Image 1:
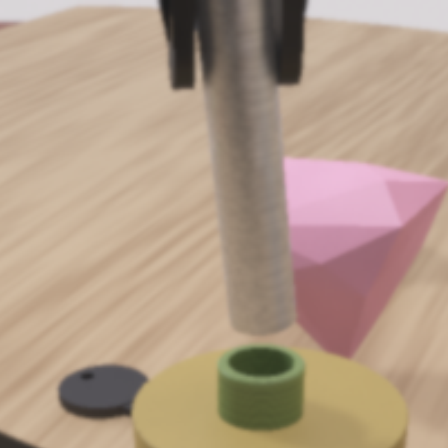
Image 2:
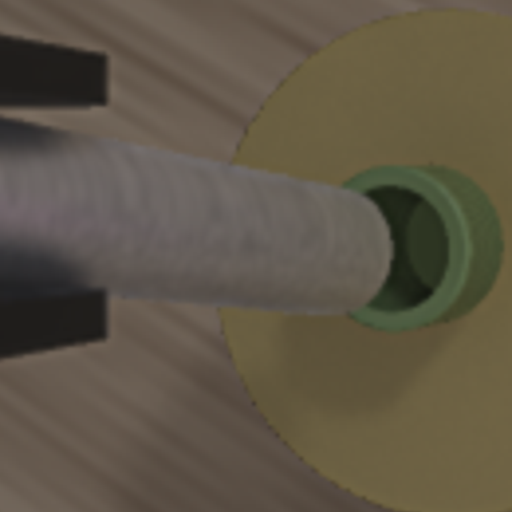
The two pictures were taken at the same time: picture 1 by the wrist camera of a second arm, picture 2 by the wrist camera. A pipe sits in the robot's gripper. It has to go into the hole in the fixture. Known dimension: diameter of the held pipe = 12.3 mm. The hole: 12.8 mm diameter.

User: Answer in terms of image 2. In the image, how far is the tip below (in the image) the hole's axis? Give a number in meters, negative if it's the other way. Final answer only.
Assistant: 0.000
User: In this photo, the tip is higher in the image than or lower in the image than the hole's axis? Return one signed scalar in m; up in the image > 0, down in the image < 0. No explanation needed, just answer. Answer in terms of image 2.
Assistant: 0.000
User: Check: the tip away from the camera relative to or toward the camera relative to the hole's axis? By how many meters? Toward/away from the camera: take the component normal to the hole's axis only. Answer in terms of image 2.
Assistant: Away, 0.002 m
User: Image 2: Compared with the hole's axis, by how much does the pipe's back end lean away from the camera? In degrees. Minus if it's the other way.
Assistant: 3
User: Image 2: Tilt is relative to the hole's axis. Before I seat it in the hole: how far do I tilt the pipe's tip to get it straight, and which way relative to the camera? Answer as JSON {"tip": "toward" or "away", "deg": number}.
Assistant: {"tip": "away", "deg": 3}
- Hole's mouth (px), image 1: (261, 361)
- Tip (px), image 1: (263, 318)
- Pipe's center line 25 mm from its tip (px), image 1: (250, 194)
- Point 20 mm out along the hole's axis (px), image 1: (263, 263)
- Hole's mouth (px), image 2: (390, 249)
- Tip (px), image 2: (334, 251)
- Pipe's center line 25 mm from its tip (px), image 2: (195, 231)
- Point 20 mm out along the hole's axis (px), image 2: (305, 258)
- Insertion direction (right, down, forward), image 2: [0.48, -0.02, 0.88]
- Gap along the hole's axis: 0.010 m
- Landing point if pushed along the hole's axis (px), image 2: (373, 247)
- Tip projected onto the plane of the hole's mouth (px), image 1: (262, 366)
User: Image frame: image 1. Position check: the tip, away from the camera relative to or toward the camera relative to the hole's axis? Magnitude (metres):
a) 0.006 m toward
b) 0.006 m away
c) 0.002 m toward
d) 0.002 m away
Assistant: c
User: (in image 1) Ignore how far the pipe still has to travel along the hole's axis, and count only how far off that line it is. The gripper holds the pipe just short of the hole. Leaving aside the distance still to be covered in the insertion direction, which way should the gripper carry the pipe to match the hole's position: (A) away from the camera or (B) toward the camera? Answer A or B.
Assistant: A
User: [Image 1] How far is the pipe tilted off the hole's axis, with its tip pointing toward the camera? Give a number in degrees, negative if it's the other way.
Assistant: -5
